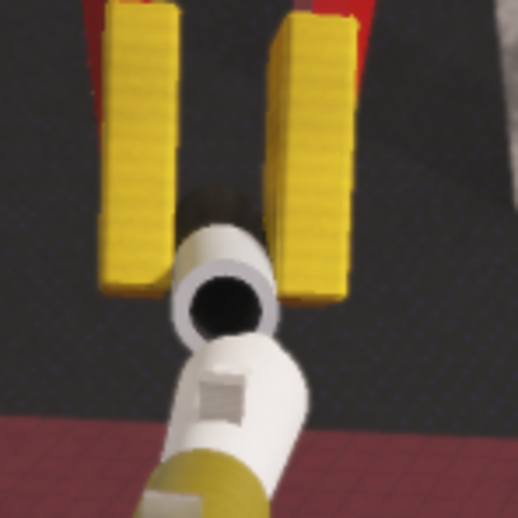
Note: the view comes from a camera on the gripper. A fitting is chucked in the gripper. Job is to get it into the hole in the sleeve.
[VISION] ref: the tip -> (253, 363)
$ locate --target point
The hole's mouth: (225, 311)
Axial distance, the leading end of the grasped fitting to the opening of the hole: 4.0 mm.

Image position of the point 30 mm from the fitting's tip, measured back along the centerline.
(211, 493)

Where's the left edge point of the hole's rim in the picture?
(189, 315)

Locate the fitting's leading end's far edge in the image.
(257, 393)

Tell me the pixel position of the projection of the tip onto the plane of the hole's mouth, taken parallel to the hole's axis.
(251, 347)

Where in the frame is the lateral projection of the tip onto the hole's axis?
(227, 326)

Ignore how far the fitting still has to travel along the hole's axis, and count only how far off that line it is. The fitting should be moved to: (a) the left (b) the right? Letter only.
a

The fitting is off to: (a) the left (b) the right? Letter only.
b

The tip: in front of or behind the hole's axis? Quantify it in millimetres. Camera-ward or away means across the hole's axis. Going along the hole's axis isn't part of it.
behind, 4 mm

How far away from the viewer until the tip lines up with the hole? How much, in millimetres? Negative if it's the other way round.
-4

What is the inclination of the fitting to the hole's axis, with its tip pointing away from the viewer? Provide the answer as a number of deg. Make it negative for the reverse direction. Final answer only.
2

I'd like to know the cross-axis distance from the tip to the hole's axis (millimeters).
4 mm
